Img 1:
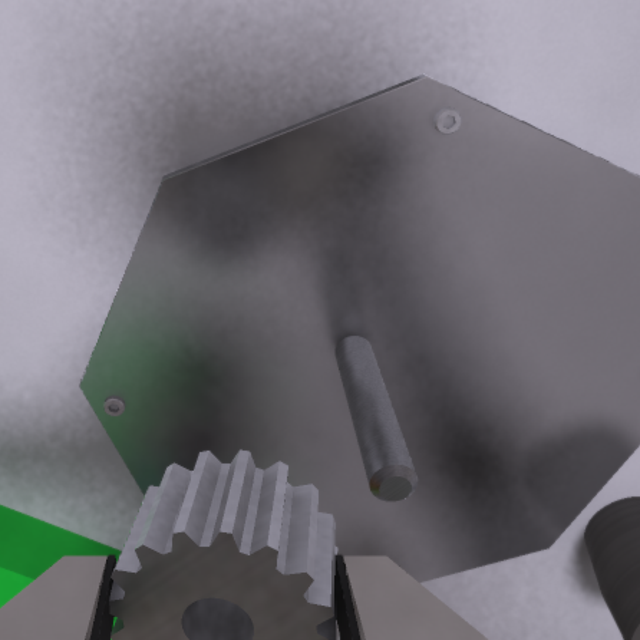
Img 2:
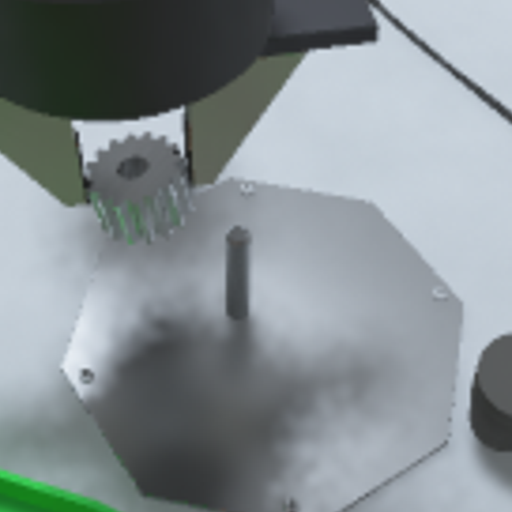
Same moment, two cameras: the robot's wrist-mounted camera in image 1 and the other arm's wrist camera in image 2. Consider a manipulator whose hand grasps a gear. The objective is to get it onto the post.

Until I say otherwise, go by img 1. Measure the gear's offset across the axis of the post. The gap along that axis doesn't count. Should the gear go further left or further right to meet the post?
right
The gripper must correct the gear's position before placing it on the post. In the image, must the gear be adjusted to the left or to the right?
To the right
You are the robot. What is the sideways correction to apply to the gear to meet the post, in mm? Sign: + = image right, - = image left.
+25 mm
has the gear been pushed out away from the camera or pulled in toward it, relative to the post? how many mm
pulled in toward the camera, 9 mm
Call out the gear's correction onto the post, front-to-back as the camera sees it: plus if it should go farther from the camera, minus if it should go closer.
+9 mm
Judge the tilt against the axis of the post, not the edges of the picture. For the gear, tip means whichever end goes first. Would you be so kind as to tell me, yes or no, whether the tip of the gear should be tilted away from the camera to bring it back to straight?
No
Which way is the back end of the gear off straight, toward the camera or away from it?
Toward the camera, by 7°.
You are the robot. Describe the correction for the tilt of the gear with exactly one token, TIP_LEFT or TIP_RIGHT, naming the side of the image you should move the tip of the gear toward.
TIP_LEFT
